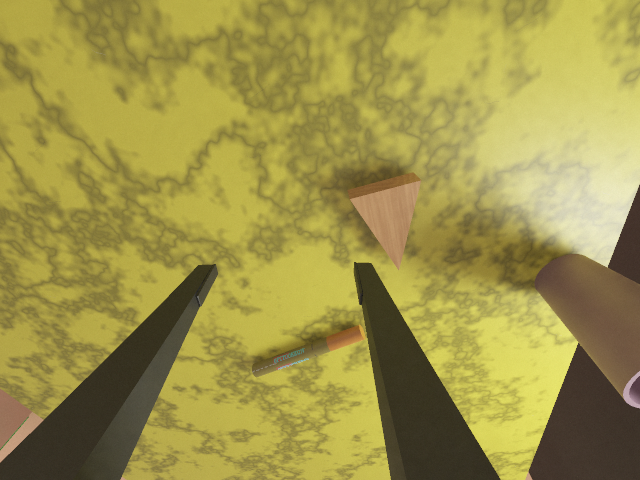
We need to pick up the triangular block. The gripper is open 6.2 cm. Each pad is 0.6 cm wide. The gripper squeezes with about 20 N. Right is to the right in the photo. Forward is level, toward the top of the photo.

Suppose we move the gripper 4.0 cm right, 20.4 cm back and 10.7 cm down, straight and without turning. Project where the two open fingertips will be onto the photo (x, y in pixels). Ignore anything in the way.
(313, 354) and (366, 353)

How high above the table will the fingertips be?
0.6 cm

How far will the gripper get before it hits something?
About 21.4 cm
